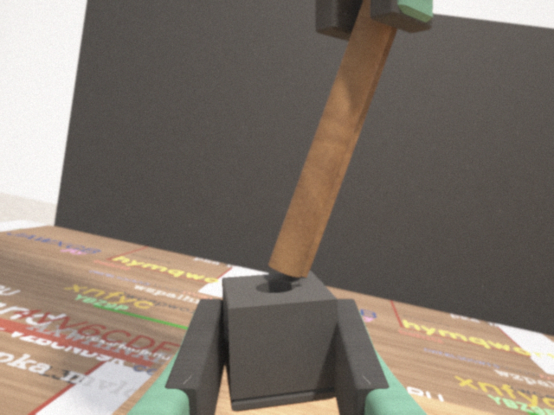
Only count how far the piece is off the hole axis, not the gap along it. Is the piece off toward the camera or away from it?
away

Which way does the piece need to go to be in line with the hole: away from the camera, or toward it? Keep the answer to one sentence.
It needs to go toward the camera.

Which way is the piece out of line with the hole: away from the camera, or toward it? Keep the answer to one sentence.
It is out of line away from the camera.

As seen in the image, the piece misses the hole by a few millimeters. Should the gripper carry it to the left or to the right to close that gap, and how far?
To the left, 2.4 mm

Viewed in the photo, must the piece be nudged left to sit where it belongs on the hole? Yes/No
Yes

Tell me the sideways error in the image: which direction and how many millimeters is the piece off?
Right, 2.4 mm

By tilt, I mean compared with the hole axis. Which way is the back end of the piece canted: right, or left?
It's canted right.

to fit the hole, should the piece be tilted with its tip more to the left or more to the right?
right

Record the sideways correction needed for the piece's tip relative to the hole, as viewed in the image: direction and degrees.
Right, 20.7°

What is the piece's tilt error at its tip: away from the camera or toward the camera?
The tip is off by 5.1° toward the camera.
